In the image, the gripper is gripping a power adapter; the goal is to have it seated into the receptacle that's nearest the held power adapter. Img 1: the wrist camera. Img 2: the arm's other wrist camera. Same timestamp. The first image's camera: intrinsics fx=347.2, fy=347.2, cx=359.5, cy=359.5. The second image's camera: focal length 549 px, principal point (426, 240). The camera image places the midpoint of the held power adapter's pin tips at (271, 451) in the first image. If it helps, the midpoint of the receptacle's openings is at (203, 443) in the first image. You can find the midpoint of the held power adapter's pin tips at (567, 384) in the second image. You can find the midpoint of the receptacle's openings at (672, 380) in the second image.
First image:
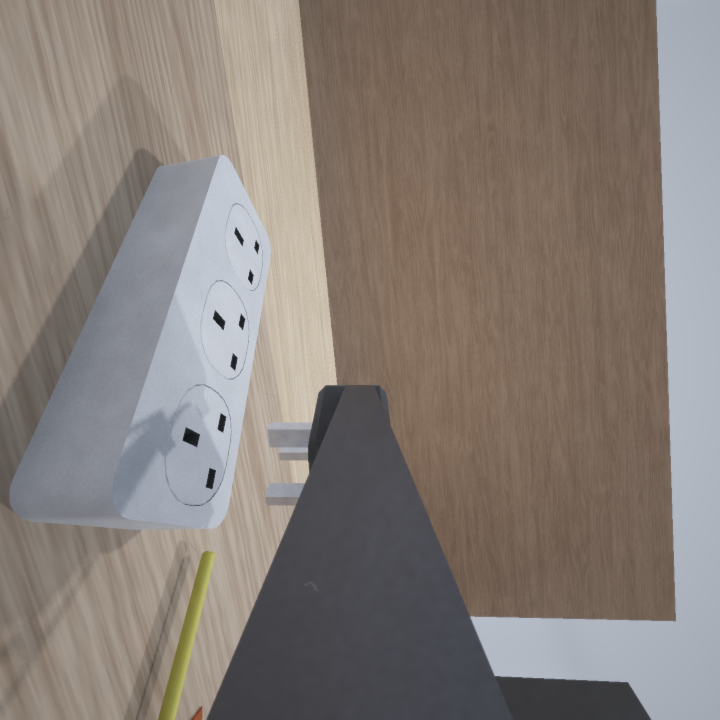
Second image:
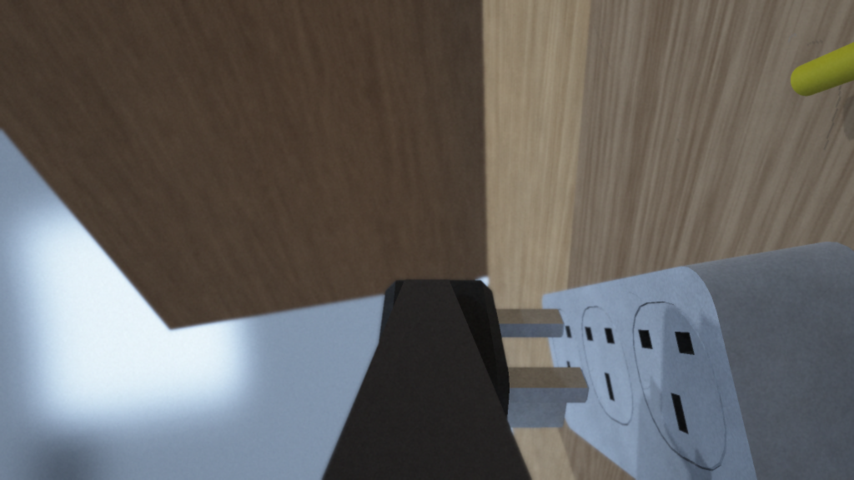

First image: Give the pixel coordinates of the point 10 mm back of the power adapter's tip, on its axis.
(298, 451)
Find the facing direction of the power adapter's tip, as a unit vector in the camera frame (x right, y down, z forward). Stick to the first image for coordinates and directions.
[-1.00, 0.00, 0.00]
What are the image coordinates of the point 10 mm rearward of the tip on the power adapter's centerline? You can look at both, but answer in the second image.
(524, 384)
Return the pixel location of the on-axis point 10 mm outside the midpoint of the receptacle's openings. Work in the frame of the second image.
(631, 388)
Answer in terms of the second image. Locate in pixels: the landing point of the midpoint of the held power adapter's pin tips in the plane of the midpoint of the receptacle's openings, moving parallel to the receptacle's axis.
(674, 365)
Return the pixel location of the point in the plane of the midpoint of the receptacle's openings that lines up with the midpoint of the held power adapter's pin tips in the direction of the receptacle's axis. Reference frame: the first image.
(207, 454)
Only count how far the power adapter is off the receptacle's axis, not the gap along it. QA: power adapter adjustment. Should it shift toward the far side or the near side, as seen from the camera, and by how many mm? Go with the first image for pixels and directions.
Near side, 2.8 mm
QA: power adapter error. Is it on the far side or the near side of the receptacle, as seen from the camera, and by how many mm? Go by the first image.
Far side, 2.8 mm
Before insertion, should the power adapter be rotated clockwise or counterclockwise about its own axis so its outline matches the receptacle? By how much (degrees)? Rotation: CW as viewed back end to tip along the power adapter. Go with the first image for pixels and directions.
34.5 deg counterclockwise
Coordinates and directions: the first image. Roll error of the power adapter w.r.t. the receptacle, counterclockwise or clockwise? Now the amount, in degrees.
34.5 deg clockwise
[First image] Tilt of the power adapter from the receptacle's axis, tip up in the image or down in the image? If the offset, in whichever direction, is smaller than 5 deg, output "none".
none
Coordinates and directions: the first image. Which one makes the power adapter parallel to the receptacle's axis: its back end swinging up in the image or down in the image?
up
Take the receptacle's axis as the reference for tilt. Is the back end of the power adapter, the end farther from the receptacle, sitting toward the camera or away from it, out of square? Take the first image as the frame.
Away from it
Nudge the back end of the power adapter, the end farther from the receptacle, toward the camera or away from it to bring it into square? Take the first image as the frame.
Toward the camera
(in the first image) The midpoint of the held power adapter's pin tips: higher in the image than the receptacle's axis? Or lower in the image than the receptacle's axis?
lower
